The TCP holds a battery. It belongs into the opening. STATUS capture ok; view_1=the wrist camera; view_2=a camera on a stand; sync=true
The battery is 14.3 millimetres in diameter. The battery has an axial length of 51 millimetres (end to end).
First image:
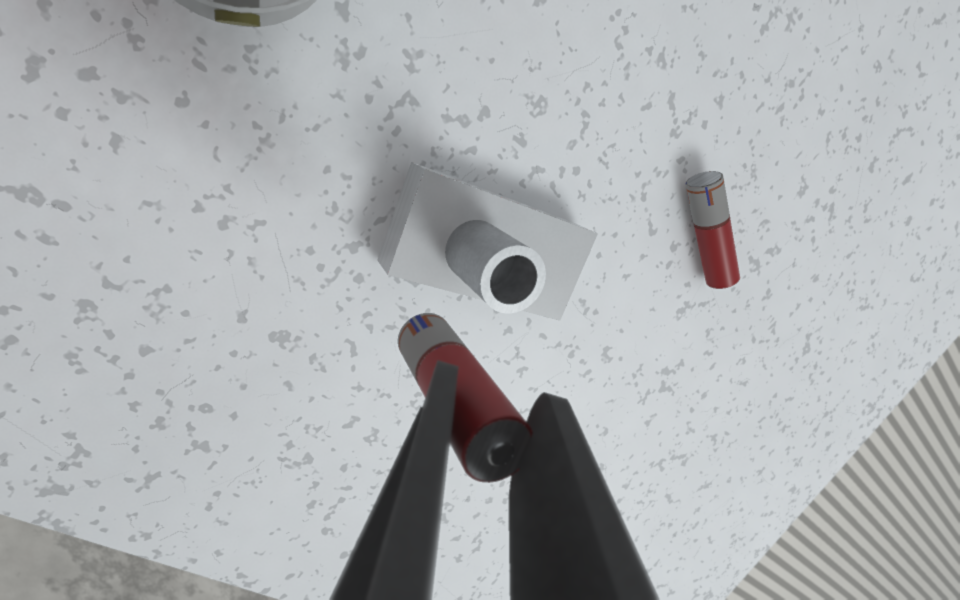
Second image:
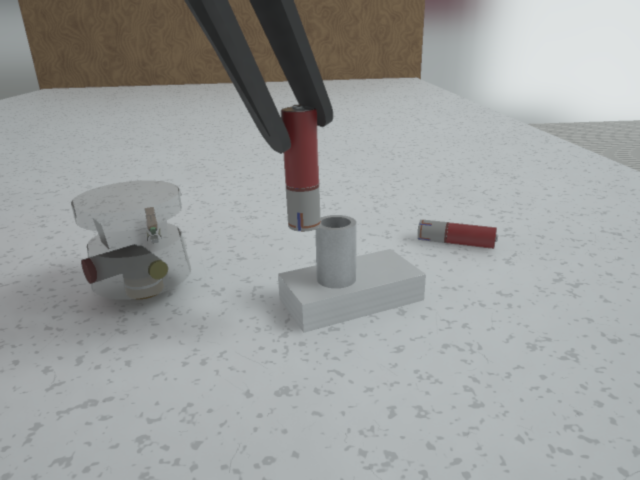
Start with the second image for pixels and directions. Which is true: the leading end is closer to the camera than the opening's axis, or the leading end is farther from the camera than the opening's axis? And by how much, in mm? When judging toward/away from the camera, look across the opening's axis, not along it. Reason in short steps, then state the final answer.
The second image: leading end at (304, 225), opening at (335, 222)
The first image: leading end at (424, 337), opening at (513, 280)
Let g be the gap along the axis, d the offset away from the second image's camera, and s the offset to the right in the second image
s ≈ -14.5 mm
In the second image it looks -1.4 mm out along the axis: 0.93 g + 0.37 d + 0.01 s = -1.4
In the first image it looks 25.9 mm across the axis (down is positive): -1.0 d + 0.09 s = 25.9
Solving: g = 9.5 mm, d = -27.2 mm
Answer: closer, 27.2 mm

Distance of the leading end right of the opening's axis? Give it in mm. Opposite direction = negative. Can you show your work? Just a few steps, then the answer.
Leading end at (304, 225), opening at (335, 222)
Gap along the axis ≈ 9.5 mm
Pushed straight in, it lands at (305, 245)
Its miss has a component of 30.9 px left
Scale that way ≈ 2.13 px/mm
Offset = 30.9 / 2.13 = 14.5 mm
Answer: -14.5

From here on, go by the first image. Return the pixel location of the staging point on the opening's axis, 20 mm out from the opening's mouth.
(546, 305)

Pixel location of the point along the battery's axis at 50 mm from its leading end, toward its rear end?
(499, 451)

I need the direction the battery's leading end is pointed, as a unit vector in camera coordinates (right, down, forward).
[-0.36, -0.35, 0.87]

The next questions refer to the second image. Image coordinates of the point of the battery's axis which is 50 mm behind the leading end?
(298, 108)

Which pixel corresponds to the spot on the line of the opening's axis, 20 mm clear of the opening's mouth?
(335, 183)

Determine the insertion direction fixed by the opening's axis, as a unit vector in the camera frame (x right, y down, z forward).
[0.02, 0.92, 0.40]

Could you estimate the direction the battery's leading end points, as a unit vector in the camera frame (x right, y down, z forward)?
[0.03, 0.91, 0.41]

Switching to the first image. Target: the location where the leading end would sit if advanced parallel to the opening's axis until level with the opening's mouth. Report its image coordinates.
(414, 323)

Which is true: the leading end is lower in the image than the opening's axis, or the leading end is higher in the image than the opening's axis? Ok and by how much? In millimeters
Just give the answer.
lower, 8.6 mm

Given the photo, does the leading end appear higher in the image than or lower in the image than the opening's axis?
lower
